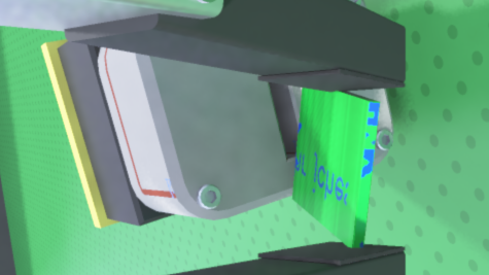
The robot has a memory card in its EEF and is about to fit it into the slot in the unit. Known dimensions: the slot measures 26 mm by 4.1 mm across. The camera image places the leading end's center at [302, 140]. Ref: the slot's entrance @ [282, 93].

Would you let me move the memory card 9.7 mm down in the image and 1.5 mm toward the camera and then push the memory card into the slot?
No. That move goes the wrong way. Tilt the memory card's back end 11° up in the image and 13° away from the camera, pivoting on its leading end. Twist it 16° counterclockwise, as seen from its back end. Shift the memory card 9.7 mm up in the image and 1.5 mm toward the camera. Then slide it straight in.
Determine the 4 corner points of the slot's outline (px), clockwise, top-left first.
[256, 30], [275, 26], [306, 153], [288, 159]
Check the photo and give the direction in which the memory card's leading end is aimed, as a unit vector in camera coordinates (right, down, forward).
[-0.39, -0.22, 0.90]
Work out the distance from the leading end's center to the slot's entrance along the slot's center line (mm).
2.9 mm
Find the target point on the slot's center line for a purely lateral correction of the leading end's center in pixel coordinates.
[288, 92]
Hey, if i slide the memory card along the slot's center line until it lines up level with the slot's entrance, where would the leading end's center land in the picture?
[295, 140]
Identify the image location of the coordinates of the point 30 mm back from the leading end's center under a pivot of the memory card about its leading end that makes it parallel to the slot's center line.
[393, 134]
